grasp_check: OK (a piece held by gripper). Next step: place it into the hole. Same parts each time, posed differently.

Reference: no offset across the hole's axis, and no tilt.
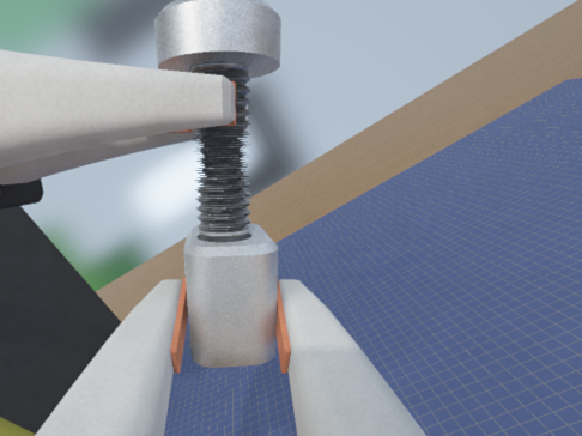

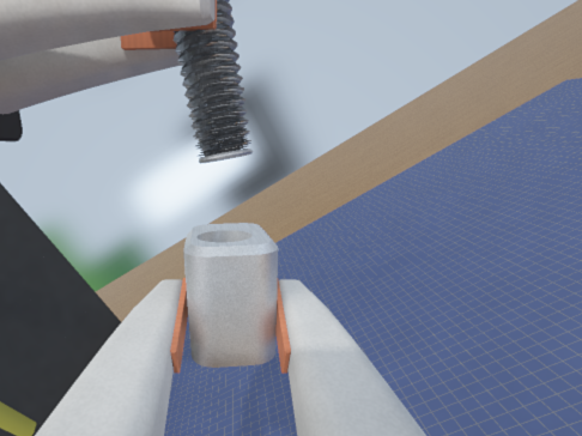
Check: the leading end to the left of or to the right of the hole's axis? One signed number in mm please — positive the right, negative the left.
1.1
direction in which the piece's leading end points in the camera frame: [0.18, 0.94, 0.30]

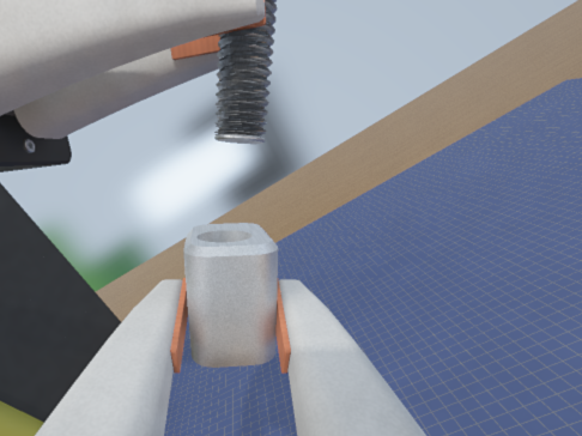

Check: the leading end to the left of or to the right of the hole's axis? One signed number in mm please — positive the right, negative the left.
5.2
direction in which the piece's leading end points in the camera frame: [-0.06, 0.95, 0.31]

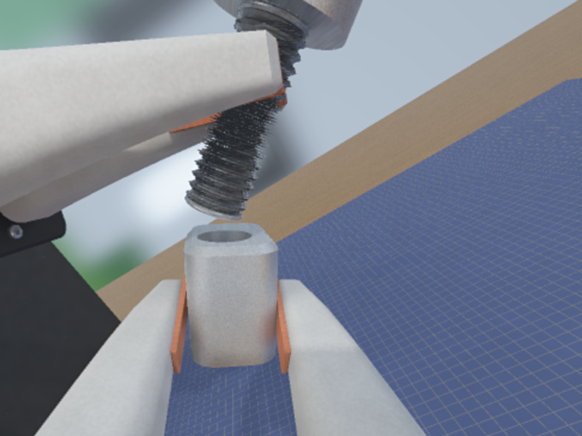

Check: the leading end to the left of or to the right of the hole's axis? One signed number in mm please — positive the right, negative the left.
-2.8
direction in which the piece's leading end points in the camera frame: [-0.33, 0.86, 0.40]
